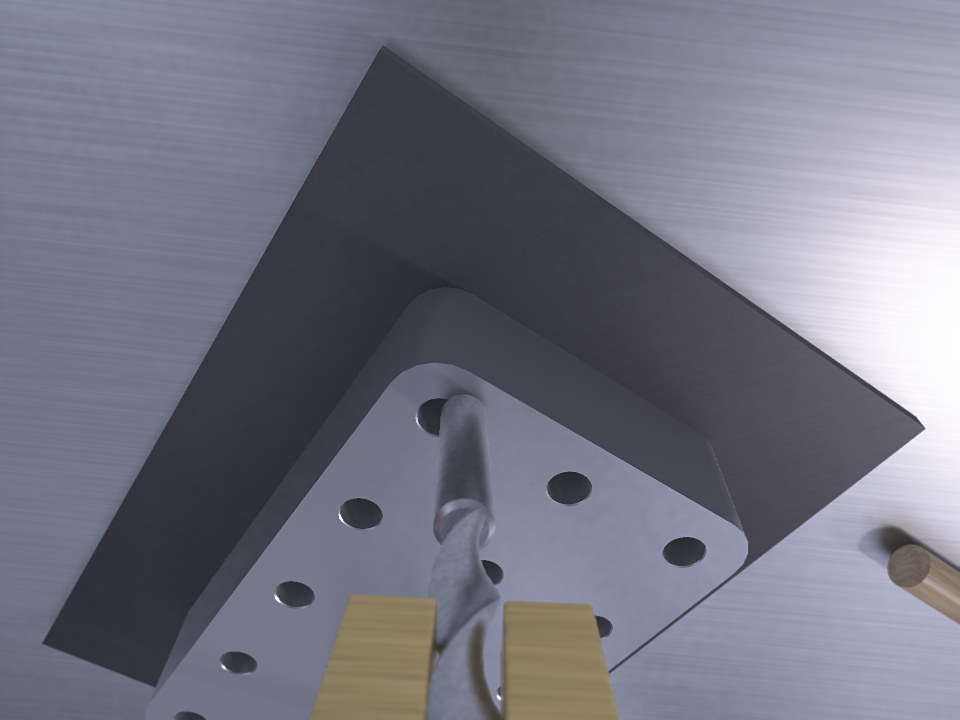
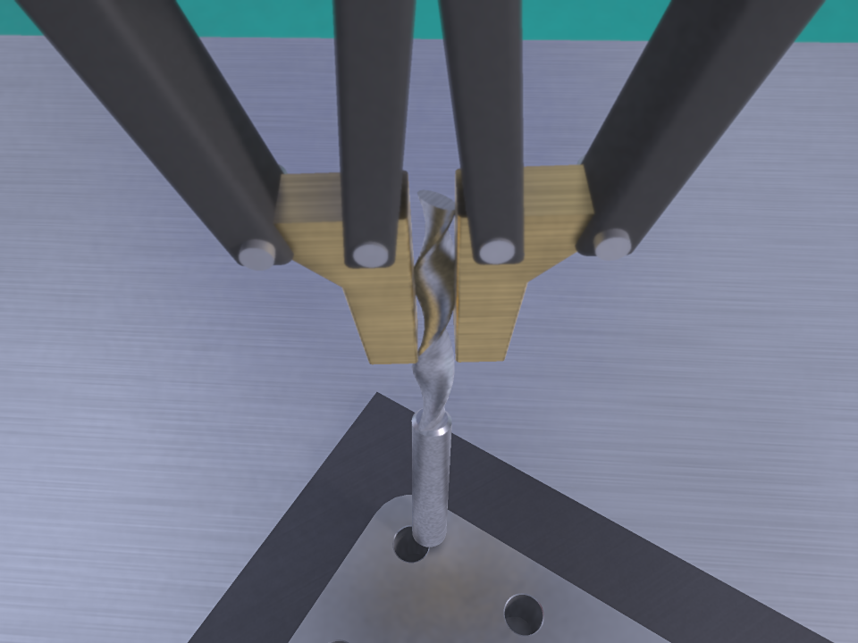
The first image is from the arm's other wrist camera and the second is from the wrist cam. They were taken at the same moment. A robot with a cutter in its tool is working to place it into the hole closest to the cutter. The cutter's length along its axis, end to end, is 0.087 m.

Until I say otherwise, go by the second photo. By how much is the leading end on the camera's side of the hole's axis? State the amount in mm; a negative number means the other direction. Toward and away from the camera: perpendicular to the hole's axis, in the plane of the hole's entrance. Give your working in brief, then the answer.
The second photo: leading end at (429, 533), hole at (411, 543)
The first photo: leading end at (463, 413), hole at (440, 418)
Let g be the gap along the axis, d the offset away from the second photo's camera, and s the offset to the right in the second photo
s ≈ 4.4 mm
In the second photo it looks 1.5 mm out along the axis: 0.3 g + 0.95 d - 0.04 s = 1.5
In the first photo it looks -1.2 mm out along the axis: 0.61 g - 0.78 d - 0.15 s = -1.2
Solving: g = 1.0 mm, d = 1.5 mm
So: -1.5

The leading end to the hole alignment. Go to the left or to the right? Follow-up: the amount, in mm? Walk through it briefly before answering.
Leading end at (429, 533), hole at (411, 543)
Gap along the axis ≈ 1.0 mm
Pushed straight in, it lands at (429, 535)
Its miss has a component of 18.7 px to the right
Scale that way ≈ 4.3 px/mm
Offset = 18.7 / 4.3 = 4.3 mm
So: left, 4.3 mm

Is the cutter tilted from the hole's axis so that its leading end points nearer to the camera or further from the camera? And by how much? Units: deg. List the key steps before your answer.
If it were straight, the cutter would be seen about 18° from end-on
It's seen about 33° from end-on
Its tail end leans 33 - 18 = 15° further from the camera, so its leading end points nearer to the camera
So: nearer, 15°

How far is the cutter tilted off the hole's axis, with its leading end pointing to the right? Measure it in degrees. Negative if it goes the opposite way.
-4

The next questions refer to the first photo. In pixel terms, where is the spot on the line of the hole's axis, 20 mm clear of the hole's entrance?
(431, 495)

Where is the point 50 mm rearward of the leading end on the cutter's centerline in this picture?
(464, 580)

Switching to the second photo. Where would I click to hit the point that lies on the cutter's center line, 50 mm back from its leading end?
(432, 378)

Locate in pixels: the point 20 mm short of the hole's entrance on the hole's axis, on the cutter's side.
(407, 513)

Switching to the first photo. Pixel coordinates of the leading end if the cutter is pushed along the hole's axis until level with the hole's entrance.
(463, 410)

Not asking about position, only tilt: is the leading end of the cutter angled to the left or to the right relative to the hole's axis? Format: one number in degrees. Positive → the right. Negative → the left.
-1
